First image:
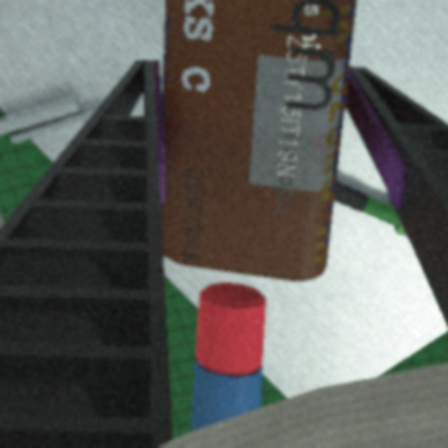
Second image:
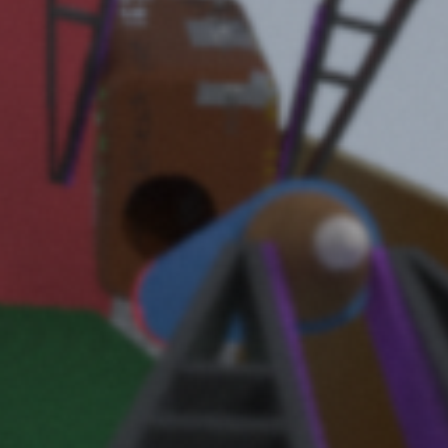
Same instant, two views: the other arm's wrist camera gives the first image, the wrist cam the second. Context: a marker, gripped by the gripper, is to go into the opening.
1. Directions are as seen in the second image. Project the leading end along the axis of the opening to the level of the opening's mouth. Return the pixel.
(168, 248)
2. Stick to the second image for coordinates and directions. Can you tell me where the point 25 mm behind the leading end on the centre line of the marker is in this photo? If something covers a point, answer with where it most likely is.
(194, 296)
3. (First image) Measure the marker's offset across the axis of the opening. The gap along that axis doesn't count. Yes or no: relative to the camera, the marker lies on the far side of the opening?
Yes
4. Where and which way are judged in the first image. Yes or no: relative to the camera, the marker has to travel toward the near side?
Yes
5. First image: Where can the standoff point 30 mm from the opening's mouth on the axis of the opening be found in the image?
(229, 321)
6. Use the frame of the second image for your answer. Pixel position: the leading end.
(176, 302)
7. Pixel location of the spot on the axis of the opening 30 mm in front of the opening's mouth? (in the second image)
(178, 278)
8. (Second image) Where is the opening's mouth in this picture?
(169, 219)
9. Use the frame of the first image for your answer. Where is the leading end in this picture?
(233, 291)
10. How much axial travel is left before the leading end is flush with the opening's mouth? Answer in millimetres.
26.5 mm
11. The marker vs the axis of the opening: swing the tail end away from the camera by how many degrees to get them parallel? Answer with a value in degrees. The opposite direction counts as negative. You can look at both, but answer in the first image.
+21
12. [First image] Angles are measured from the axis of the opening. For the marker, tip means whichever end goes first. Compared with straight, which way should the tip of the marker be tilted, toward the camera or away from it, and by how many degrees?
Toward the camera, 21°
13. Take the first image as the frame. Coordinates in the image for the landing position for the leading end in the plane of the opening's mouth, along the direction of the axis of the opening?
(240, 180)
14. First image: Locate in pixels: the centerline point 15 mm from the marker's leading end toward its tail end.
(228, 365)
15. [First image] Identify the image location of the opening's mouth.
(237, 194)
